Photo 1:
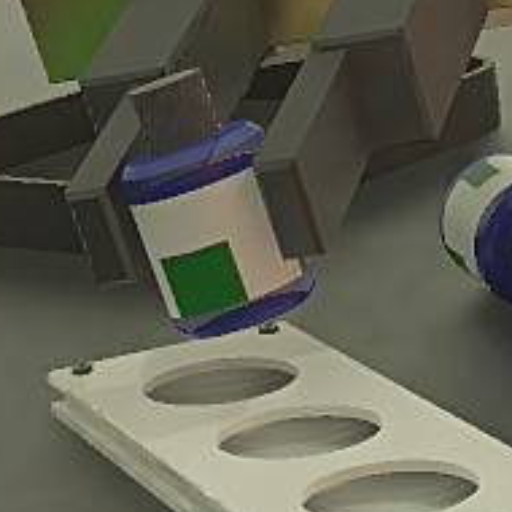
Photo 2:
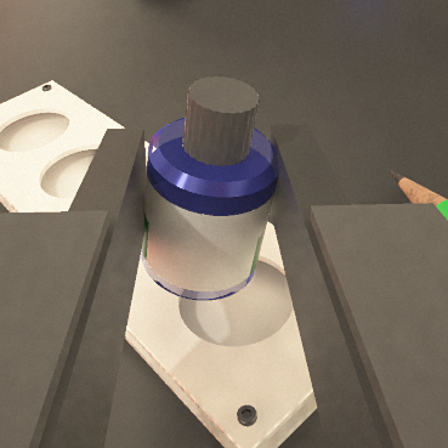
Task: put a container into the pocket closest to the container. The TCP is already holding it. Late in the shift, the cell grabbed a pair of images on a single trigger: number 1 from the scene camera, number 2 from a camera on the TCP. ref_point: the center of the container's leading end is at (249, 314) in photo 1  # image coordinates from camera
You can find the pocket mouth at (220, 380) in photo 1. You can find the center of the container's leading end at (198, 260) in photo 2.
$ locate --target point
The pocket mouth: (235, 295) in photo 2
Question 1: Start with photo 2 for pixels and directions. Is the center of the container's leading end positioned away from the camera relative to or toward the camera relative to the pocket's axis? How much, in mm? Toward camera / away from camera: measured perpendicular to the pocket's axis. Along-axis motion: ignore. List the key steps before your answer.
Photo 2: bottom at (198, 260), pocket at (235, 295)
Photo 1: bottom at (249, 314), pocket at (220, 380)
Let g be the gap along the axis, d the offset away from photo 2's camera, and s the offset to the right in photo 2
s ≈ -7.5 mm
In photo 2 it looks 9.3 mm out along the axis: 0.63 g + 0.77 d + 0.03 s = 9.3
In photo 1 it looks 11.2 mm out along the axis: 0.96 g - 0.27 d + 0.07 s = 11.2
Solving: g = 12.8 mm, d = 1.9 mm
Answer: away, 1.9 mm
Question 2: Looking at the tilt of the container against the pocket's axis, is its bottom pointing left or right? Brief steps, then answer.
Bottom at (198, 260)
30 mm back along its center line: (214, 159)
If it were straight, that would be at (178, 160)
The difference has a component of 34.7 px right
At about 4.89 px/mm, that's 34.7 / 4.89 = 7.1 mm
Its top leans asin(7.1 / 30) = 14° that way, so its bottom points left
Answer: left
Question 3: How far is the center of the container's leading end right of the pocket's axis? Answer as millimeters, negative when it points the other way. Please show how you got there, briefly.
Bottom at (198, 260), pocket at (235, 295)
Gap along the axis ≈ 12.8 mm
Pushed straight in, it lands at (205, 295)
Its miss has a component of 30.2 px left
Scale that way ≈ 4.02 px/mm
Offset = 30.2 / 4.02 = 7.5 mm
Answer: -7.5
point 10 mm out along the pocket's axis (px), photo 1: (213, 328)
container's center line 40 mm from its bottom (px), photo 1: (174, 109)
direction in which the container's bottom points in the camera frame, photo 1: [0.34, 0.93, 0.12]
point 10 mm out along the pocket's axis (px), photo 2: (232, 268)
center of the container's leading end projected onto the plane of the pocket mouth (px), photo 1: (258, 382)
